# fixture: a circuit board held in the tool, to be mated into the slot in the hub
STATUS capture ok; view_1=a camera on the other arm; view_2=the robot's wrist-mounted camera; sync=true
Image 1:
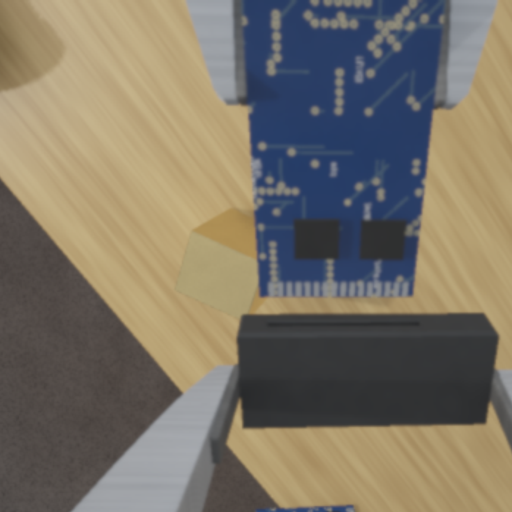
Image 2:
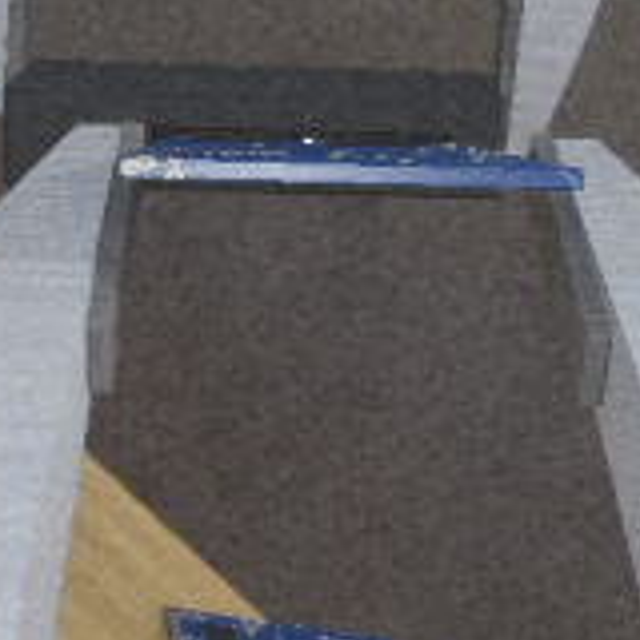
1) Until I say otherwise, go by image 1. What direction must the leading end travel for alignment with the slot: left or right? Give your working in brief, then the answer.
Leading end at (336, 295), slot at (344, 322)
Gap along the axis ≈ 7.0 mm
Pushed straight in, it lands at (336, 324)
Its miss has a component of 8.2 px left
Scale that way ≈ 4.29 px/mm
Offset = 8.2 / 4.29 = 1.9 mm
Answer: right

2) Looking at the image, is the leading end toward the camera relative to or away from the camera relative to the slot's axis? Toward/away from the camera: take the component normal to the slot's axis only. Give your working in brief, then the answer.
Leading end at (336, 295), slot at (344, 322)
Gap along the axis ≈ 7.0 mm
Pushed straight in, it lands at (336, 324)
Its miss has a component of 1.6 px toward the camera
Scale that way ≈ 1.76 px/mm
Offset = 1.6 / 1.76 = 0.9 mm
Answer: toward

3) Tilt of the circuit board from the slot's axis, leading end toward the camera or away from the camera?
away
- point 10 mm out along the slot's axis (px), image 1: (345, 282)
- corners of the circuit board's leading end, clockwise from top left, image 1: (259, 294), (412, 293), (413, 297), (259, 297)
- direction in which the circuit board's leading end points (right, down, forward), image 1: [-0.03, 0.80, 0.60]
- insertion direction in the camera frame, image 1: [-0.02, 0.89, 0.46]
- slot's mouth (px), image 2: (300, 143)
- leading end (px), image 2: (318, 148)
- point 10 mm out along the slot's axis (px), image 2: (302, 159)
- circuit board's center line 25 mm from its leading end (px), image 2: (327, 155)
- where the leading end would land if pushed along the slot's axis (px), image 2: (317, 137)
